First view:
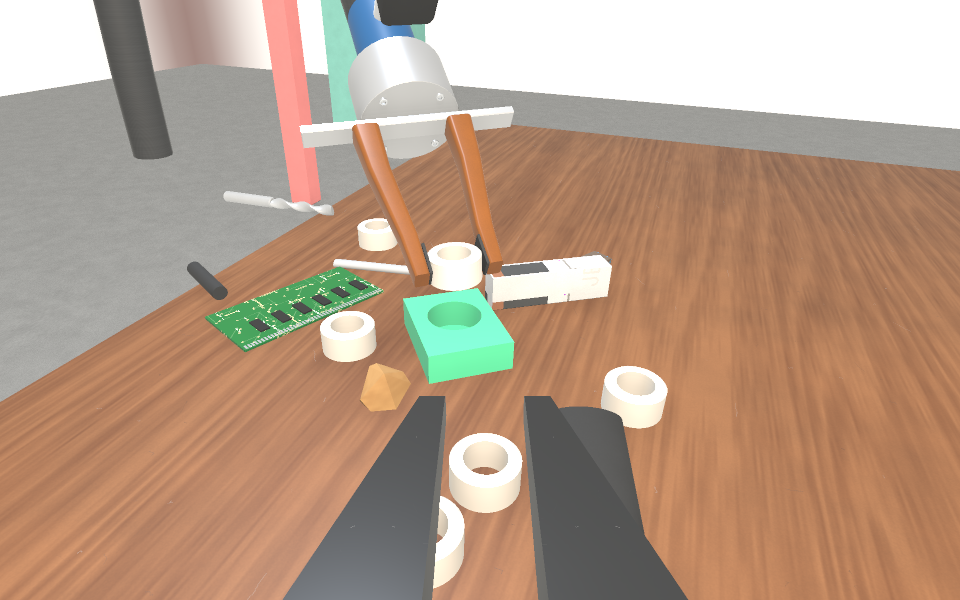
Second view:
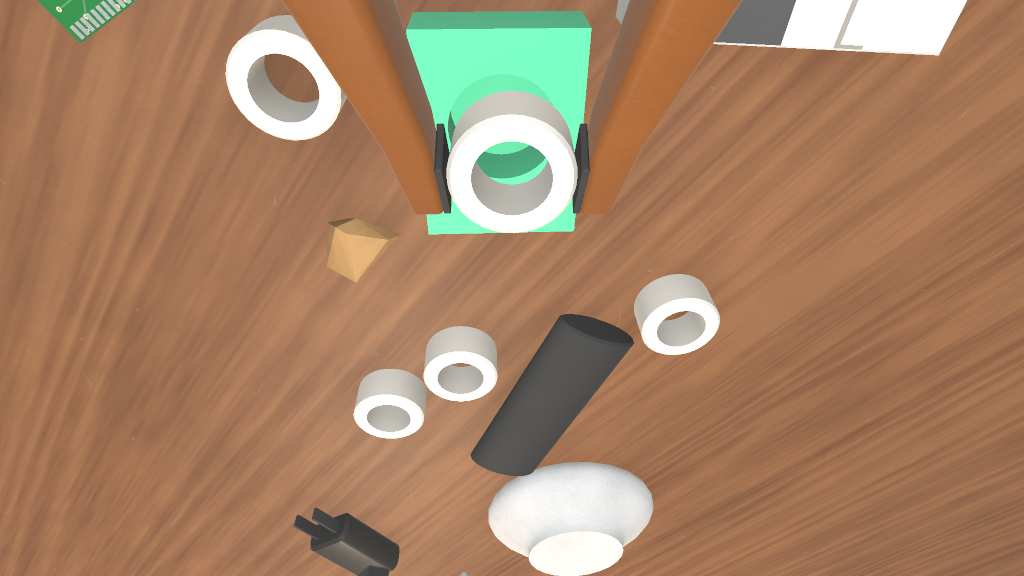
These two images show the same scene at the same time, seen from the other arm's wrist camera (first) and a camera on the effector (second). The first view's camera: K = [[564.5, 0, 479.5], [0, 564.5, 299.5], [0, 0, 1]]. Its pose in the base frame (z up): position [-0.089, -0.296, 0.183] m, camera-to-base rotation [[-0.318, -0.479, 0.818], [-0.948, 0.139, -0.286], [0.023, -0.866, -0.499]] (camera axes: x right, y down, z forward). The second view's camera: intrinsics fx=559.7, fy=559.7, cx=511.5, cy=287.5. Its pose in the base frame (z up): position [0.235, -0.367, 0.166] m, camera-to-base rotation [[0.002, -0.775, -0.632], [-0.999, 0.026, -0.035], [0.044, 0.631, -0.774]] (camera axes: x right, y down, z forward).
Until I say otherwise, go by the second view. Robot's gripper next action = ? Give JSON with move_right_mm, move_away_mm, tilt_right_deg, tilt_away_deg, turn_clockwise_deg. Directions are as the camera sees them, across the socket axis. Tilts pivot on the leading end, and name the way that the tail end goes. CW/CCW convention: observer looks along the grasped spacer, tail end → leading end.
{"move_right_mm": -1.9, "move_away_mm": 3.7, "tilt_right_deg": 2, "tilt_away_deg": 1, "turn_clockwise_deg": 0}

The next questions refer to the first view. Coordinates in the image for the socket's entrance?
(454, 315)

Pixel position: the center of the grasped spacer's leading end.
(455, 277)

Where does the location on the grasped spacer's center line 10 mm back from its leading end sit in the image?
(454, 261)

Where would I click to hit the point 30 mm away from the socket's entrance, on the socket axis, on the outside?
(454, 267)

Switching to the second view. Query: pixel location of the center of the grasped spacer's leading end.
(511, 150)

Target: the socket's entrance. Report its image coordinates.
(502, 129)

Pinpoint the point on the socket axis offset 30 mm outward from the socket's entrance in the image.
(506, 181)

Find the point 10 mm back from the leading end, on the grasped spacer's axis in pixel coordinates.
(511, 169)

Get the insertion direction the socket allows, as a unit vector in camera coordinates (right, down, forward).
[-0.04, -0.63, 0.77]

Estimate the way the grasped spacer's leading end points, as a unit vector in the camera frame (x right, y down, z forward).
[0.00, -0.63, 0.78]

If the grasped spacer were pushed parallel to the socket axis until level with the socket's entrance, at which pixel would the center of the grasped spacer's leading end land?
(508, 116)

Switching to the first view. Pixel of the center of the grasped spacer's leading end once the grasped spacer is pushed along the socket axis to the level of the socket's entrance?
(455, 311)
